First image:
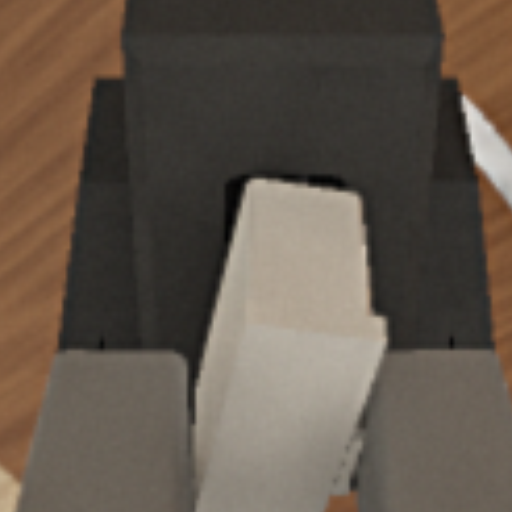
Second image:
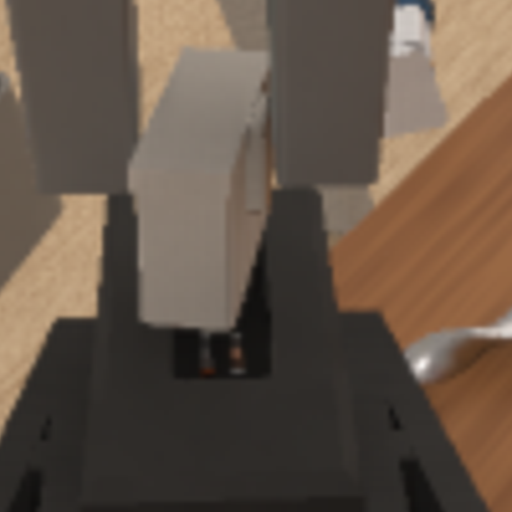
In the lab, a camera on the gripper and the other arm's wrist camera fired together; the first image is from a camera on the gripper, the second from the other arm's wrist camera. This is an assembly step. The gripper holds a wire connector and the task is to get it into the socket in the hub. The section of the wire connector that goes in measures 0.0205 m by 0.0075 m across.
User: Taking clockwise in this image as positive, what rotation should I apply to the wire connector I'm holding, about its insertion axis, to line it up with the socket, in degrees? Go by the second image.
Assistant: -11°

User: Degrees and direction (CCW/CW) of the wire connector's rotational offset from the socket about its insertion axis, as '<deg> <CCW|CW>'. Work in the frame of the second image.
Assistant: 11 CW

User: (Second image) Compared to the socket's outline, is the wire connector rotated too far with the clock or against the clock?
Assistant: with

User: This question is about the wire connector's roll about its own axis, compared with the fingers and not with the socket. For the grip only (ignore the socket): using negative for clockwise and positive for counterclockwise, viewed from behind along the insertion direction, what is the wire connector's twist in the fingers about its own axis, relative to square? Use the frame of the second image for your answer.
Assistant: -11°

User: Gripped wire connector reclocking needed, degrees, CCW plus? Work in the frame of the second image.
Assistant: +11°

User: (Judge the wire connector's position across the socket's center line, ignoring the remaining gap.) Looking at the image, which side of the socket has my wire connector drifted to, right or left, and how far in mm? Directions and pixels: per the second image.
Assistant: Left, 0.8 mm

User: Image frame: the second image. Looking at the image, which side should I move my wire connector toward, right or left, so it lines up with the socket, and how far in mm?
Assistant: Right, 0.8 mm

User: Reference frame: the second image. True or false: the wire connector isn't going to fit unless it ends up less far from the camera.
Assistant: True

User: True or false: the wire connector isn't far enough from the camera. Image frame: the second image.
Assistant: False
